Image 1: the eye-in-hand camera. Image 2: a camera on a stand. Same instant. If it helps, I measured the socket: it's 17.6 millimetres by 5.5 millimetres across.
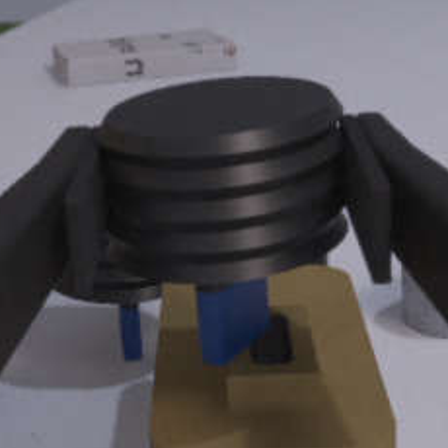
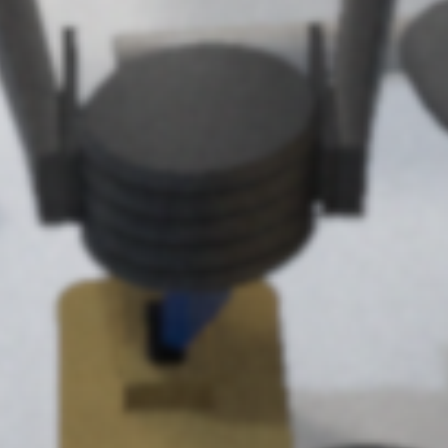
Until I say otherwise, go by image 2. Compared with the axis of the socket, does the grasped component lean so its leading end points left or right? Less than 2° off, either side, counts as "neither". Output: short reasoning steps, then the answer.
Leading end at (198, 320)
30 mm back along its center line: (200, 154)
If it were straight, that would be at (196, 154)
The difference has a component of 4.2 px right
At about 6.74 px/mm, that's 4.2 / 6.74 = 0.6 mm
Its back end leans asin(0.6 / 30) = 1° that way, so its leading end points left
Answer: neither

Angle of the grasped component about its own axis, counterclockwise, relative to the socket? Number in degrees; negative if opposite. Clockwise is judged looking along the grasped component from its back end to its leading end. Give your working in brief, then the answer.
Across its leading end, its midline runs from (187, 316) to (209, 323)
Matched to the socket, that would run from (186, 320) to (211, 319)
So it's rolled about 30° clockwise
Answer: -30

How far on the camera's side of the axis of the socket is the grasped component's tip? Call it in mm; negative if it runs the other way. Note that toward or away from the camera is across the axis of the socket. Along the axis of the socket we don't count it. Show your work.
Image 2: leading end at (198, 320), socket at (165, 331)
Image 1: leading end at (236, 344), socket at (269, 338)
Let g be the gap along the axis, d the offset away from image 2's camera, and s the offset to the right in image 2
s ≈ 5.2 mm
In image 2 it looks 1.7 mm out along the axis: 0.82 g + 0.57 d = 1.7
In image 1 it looks -0.9 mm out along the axis: 0.91 g - 0.42 d = -0.9
Solving: g = 0.2 mm, d = 2.6 mm
Answer: -2.6

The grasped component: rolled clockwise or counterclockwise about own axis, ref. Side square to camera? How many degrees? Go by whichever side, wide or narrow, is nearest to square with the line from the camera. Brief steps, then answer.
Across its leading end, its midline runs from (187, 316) to (209, 323)
Square to the camera, that would run from (186, 319) to (211, 320)
So it's rolled about 27° clockwise
Answer: Clockwise, 27°

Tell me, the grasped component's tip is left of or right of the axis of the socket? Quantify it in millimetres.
Right, 5.2 mm

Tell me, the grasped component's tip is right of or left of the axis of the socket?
Right

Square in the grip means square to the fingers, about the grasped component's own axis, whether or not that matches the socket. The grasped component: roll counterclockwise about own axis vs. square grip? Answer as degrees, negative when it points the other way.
-30
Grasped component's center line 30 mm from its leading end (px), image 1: (223, 159)
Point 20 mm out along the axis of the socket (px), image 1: (264, 217)
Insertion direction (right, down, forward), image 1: [0.06, 0.97, 0.23]
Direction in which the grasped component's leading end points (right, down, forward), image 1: [0.08, 0.97, 0.23]
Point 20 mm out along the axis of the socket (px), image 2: (162, 222)
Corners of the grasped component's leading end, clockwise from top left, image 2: (210, 292), (232, 298), (186, 348), (164, 341)
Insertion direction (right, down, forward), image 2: [-0.02, 0.74, 0.67]
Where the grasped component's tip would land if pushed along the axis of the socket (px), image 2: (198, 321)
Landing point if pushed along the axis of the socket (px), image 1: (236, 346)

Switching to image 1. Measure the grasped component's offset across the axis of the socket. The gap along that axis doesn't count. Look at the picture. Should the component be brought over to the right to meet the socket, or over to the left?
right
